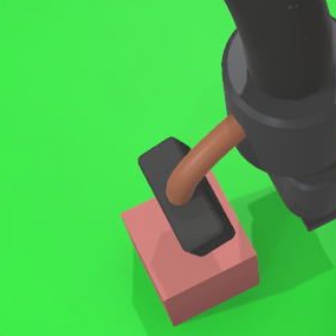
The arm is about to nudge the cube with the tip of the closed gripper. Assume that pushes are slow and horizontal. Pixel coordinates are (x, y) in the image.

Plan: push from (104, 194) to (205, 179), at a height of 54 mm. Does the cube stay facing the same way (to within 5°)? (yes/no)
no
